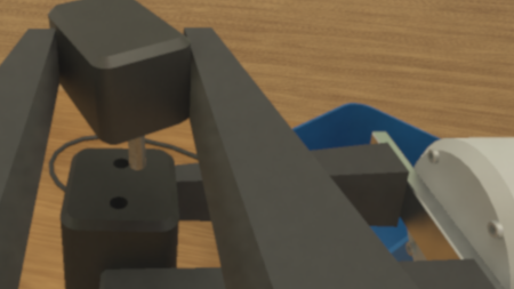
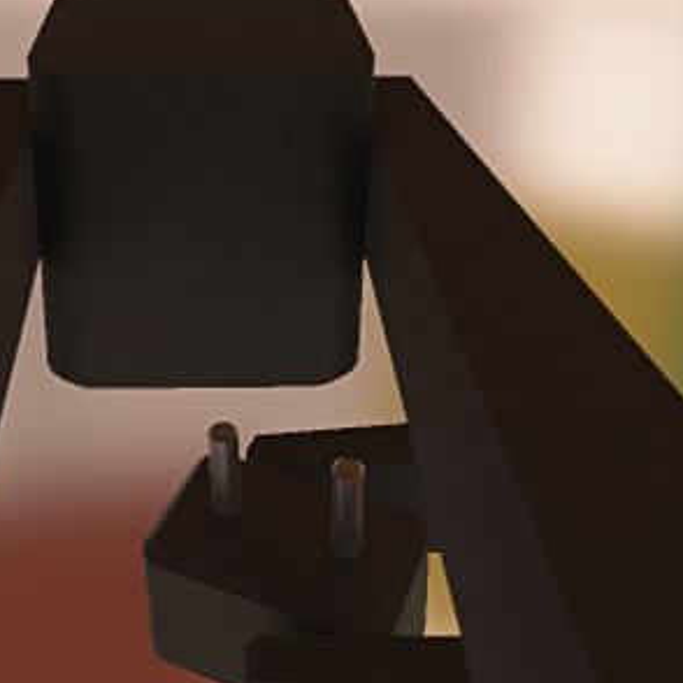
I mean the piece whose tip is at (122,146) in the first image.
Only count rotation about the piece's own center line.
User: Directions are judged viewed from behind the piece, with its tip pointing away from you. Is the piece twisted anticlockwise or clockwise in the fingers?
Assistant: Anticlockwise
